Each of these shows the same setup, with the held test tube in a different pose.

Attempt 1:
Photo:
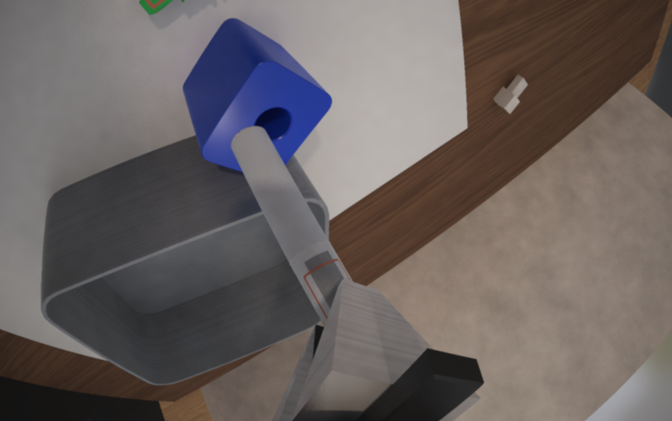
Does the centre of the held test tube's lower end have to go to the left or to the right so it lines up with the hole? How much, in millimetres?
right, 12 mm
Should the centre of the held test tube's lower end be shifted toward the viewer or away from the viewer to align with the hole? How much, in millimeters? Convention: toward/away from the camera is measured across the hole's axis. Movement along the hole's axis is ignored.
away, 11 mm
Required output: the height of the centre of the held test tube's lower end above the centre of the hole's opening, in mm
12 mm

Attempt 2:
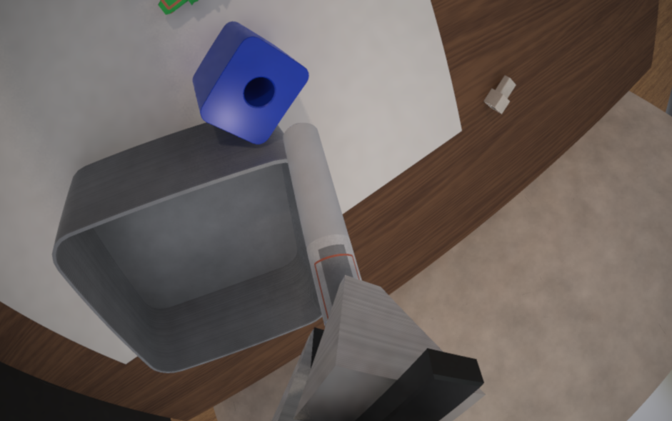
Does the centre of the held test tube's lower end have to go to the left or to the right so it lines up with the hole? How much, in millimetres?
left, 5 mm
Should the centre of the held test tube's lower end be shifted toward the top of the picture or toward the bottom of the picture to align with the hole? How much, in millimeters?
up, 2 mm
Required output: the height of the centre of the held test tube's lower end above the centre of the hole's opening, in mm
53 mm

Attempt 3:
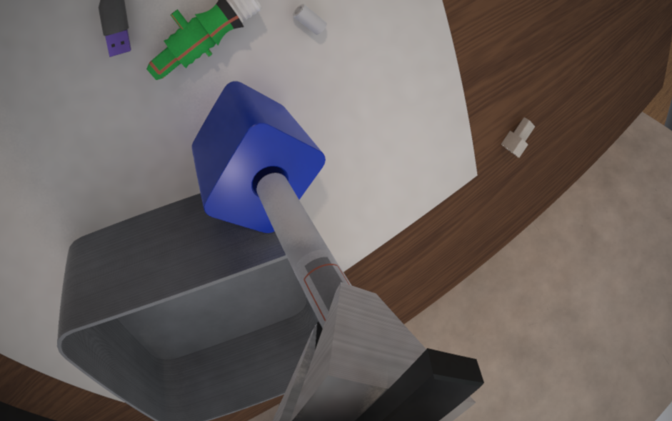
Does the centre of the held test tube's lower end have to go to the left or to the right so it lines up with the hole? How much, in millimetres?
0 mm
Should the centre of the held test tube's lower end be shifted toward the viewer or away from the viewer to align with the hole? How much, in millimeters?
0 mm
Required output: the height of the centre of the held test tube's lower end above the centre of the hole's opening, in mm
3 mm

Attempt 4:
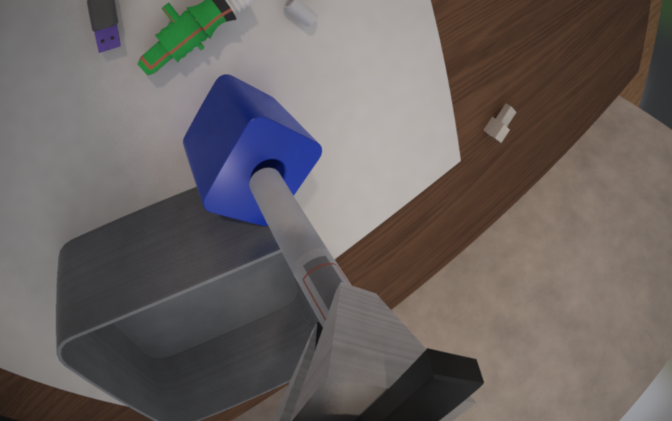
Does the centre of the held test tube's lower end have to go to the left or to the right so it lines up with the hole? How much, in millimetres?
right, 3 mm
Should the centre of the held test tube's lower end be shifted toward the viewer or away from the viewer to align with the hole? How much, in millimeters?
away, 3 mm
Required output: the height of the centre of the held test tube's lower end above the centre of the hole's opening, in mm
5 mm

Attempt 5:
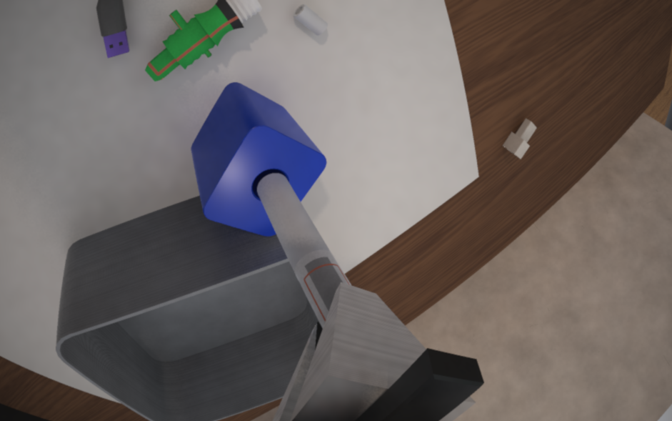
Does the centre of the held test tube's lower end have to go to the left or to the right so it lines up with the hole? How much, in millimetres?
left, 1 mm
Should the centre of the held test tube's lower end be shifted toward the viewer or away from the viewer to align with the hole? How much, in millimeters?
toward, 1 mm
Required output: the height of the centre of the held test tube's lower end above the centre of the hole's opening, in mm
0 mm

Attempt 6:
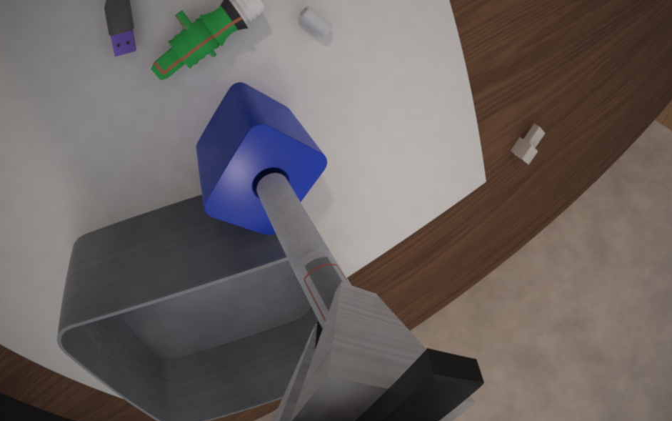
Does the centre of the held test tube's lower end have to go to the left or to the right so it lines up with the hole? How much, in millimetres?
0 mm
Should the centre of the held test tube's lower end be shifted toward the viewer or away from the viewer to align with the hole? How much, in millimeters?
0 mm
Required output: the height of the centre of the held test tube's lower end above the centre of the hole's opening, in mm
2 mm

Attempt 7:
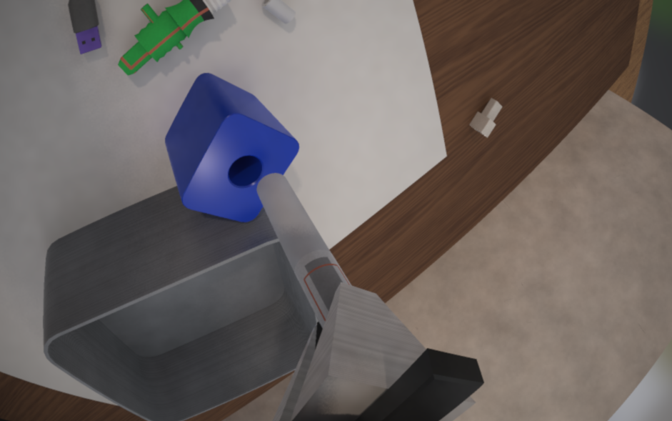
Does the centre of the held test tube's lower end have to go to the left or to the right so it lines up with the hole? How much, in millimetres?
left, 7 mm
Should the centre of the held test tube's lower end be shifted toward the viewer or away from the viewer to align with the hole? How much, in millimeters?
toward, 7 mm
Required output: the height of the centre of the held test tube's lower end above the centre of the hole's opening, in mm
12 mm

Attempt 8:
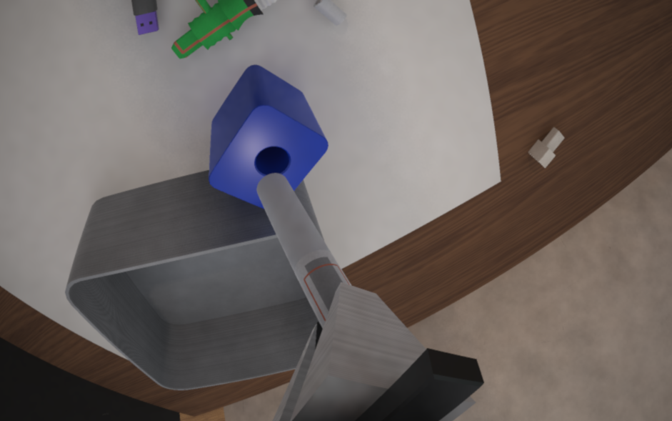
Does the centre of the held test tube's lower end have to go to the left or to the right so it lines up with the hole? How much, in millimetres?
right, 3 mm
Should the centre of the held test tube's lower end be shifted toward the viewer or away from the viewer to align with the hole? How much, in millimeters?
toward, 2 mm
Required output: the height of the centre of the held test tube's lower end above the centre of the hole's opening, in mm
16 mm
